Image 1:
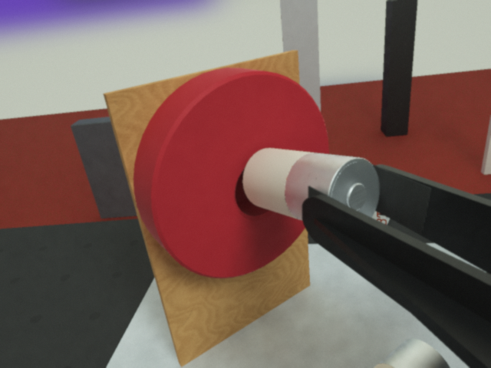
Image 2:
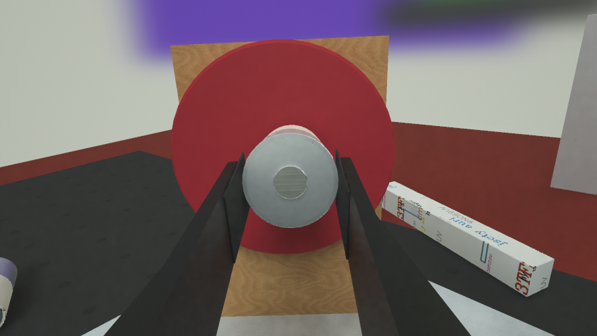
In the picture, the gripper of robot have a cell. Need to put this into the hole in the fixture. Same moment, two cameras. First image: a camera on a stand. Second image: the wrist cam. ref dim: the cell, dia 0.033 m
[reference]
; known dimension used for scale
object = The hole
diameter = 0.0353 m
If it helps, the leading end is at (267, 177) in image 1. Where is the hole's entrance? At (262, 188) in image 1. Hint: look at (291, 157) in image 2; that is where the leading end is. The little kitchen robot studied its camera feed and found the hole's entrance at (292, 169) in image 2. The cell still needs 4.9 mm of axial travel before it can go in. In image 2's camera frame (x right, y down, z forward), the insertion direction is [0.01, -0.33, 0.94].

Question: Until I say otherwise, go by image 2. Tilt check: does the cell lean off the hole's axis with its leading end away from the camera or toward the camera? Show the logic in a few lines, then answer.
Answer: If it were straight, the cell would be seen about 17° from end-on
It's seen about 8° from end-on
Its rear end leans 17 - 8 = 9° toward the camera, so its leading end points away from the camera
So: away
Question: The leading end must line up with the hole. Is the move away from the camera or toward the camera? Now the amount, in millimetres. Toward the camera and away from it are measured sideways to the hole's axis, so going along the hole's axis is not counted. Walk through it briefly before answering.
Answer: Image 2: leading end at (291, 157), hole at (292, 169)
Image 1: leading end at (267, 177), hole at (262, 188)
Let g be the gap along the axis, d the offset away from image 2's camera, and s the offset to the right in image 2
s ≈ -0.6 mm
In image 2 it looks -6.1 mm out along the axis: 0.33 g + 0.94 d + 0.01 s = -6.1
In image 1 it looks -0.5 mm out along the axis: 0.68 g + 0.42 d + 0.6 s = -0.5
Solving: g = 4.8 mm, d = -8.2 mm
So: away, 8.2 mm
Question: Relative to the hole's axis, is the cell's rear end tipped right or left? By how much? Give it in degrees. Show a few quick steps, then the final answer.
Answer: Leading end at (291, 157)
50 mm back along its center line: (290, 175)
If it were straight, that would be at (288, 196)
The difference has a component of 0.7 px right
At about 2.68 px/mm, that's 0.7 / 2.68 = 0.3 mm
Its rear end leans asin(0.3 / 50) = 0° that way
So: 0°
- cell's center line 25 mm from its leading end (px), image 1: (297, 184)
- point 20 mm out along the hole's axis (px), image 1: (285, 200)
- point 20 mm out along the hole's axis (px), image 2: (291, 182)
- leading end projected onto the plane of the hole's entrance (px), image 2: (292, 154)
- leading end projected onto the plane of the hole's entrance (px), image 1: (261, 175)
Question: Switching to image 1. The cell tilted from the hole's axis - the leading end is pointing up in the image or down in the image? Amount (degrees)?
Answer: down, 8°
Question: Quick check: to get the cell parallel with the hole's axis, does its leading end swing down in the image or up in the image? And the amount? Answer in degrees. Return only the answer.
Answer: up, 8°
